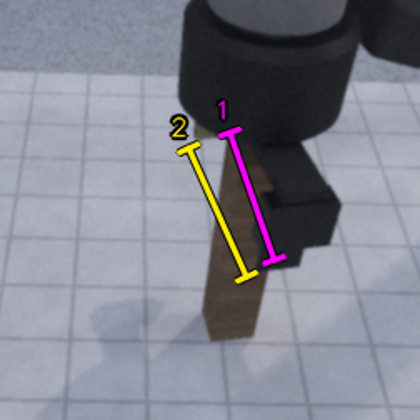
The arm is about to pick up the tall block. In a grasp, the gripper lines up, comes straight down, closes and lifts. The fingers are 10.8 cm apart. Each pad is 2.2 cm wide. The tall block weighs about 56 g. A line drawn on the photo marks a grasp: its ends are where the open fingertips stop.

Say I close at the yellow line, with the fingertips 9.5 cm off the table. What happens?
It's held firmly, and lifts cleanly.
